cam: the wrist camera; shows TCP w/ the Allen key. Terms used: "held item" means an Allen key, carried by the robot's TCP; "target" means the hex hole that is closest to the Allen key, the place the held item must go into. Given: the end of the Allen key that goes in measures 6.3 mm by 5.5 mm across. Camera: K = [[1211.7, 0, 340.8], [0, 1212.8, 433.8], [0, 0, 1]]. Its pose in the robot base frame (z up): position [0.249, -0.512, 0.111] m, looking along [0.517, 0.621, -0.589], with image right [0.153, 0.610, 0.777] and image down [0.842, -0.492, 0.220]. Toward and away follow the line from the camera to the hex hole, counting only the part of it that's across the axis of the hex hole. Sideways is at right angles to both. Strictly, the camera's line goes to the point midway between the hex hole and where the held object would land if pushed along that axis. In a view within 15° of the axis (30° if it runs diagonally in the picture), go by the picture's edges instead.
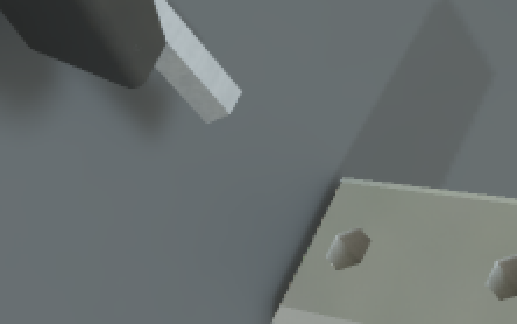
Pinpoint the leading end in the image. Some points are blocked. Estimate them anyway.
[220, 103]
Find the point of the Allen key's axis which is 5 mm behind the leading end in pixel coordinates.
[196, 75]
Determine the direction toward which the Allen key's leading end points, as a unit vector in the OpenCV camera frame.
[0.47, 0.41, 0.78]
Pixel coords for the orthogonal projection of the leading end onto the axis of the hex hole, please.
[220, 103]
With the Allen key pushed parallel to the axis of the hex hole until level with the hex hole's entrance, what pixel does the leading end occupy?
[348, 248]
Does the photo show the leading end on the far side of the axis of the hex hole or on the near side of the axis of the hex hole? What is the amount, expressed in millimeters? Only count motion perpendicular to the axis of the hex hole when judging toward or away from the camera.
far side, 0.1 mm
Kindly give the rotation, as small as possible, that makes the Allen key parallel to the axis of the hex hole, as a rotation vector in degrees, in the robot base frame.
[0, 0, 0]
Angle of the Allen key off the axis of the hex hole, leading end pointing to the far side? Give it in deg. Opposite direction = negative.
0
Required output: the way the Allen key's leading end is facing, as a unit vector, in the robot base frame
[0.82, 0.57, 0.00]
